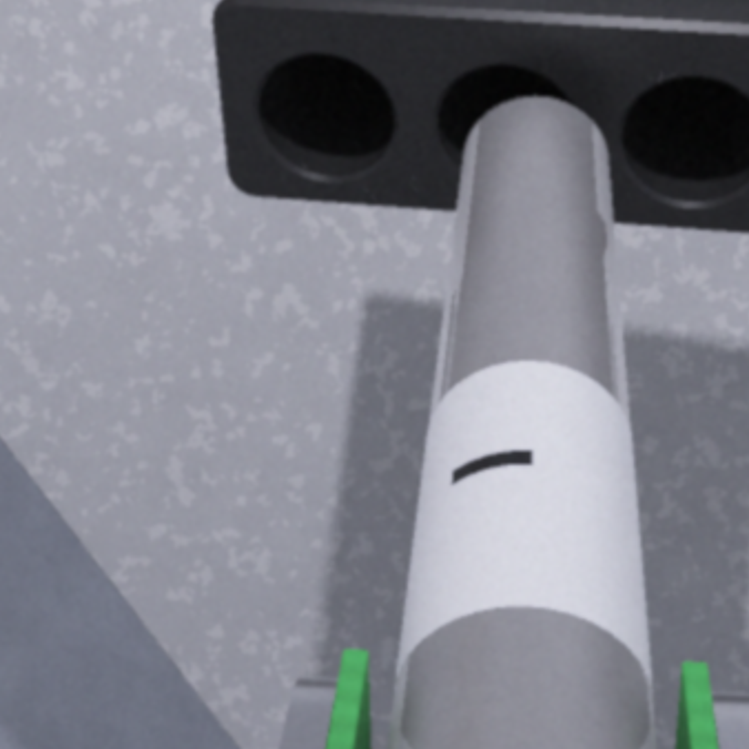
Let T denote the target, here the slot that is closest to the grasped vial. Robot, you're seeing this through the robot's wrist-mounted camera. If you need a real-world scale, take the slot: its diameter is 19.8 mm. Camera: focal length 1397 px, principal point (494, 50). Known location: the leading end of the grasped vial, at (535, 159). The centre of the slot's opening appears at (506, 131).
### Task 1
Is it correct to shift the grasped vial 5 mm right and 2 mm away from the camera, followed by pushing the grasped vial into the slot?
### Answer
No. That move goes the wrong way. Tilt the grasped vial's back end 4.6 degrees left and 5.1 degrees away from the camera, pivoting on its tip. Move the grasped vial 5 mm left and 2 mm away from the camera. Then guide it straight in.
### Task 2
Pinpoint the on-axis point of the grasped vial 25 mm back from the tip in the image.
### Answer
(533, 256)
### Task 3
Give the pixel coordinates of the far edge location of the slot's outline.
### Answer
(493, 189)
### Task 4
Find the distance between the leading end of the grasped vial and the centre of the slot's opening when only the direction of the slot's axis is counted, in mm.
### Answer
9
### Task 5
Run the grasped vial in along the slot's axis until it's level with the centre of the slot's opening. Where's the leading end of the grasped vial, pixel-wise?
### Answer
(543, 125)
